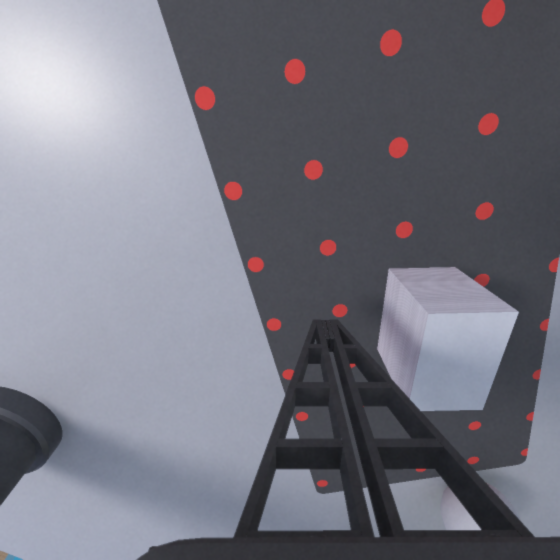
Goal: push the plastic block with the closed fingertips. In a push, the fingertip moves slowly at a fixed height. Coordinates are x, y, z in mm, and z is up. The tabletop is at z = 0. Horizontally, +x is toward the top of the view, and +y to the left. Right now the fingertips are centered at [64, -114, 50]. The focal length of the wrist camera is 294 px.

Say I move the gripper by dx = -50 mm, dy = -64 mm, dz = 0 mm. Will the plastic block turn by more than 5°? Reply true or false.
true
